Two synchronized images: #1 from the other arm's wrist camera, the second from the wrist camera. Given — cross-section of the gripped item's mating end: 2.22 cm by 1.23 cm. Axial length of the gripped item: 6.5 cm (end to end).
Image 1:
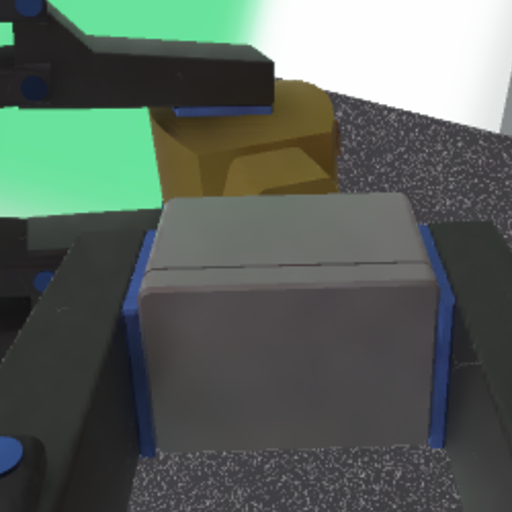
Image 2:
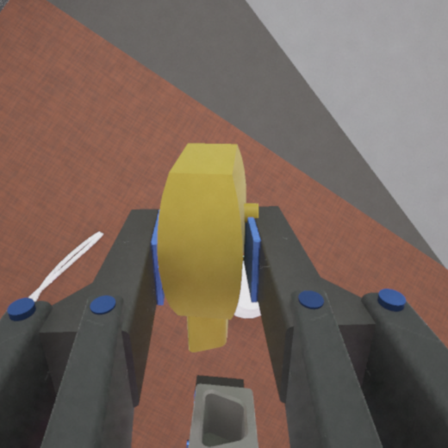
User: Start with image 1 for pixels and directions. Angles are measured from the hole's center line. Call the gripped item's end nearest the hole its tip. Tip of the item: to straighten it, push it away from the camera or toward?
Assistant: Away
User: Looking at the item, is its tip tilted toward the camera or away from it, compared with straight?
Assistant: toward
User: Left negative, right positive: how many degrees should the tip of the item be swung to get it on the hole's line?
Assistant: -16°
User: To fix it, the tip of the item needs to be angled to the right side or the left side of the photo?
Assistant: It needs to be angled to the left side.
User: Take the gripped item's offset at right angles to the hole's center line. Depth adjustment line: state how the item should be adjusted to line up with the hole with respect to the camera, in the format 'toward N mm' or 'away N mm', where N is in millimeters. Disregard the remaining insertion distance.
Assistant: toward 6.9 mm
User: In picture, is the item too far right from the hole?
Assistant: Yes
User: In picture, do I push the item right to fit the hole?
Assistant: No
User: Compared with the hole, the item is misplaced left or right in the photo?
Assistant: Right
